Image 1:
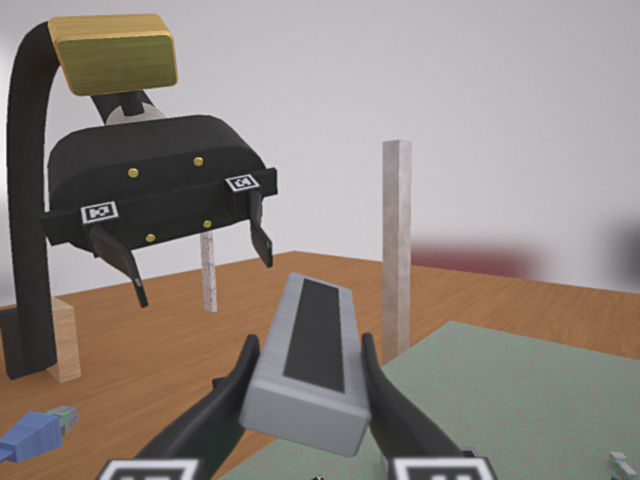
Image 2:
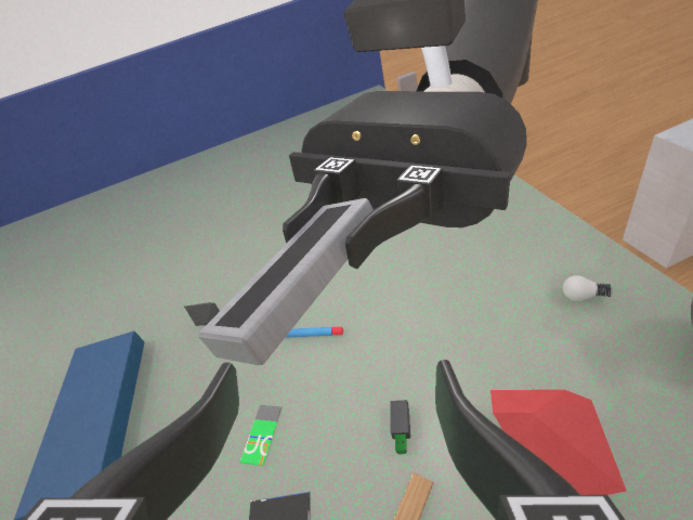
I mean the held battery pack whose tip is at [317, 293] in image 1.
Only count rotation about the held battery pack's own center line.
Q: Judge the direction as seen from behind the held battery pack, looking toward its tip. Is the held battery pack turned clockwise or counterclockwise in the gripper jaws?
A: clockwise
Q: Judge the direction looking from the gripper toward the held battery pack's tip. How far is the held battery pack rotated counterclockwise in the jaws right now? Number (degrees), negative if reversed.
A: -18
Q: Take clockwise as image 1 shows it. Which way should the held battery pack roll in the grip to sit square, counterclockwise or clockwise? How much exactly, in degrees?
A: counterclockwise, 18 degrees
